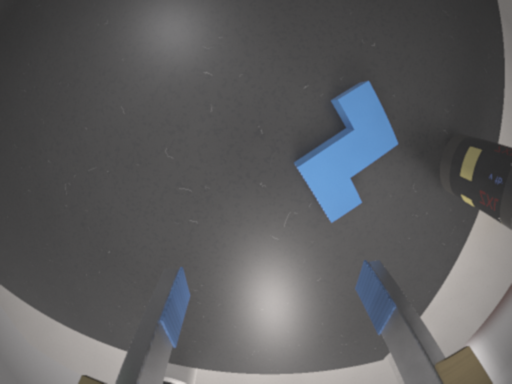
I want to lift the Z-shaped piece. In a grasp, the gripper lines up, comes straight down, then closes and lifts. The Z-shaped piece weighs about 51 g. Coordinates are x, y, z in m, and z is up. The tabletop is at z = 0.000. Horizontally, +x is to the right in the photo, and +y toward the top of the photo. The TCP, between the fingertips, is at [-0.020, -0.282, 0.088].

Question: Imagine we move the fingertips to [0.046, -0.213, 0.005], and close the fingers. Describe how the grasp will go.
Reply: It's held firmly, and lifts cleanly.

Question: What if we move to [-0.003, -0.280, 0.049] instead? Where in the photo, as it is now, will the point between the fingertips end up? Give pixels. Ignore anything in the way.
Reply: [298, 235]

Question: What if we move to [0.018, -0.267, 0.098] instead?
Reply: [369, 265]

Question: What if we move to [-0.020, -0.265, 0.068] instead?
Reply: [273, 231]
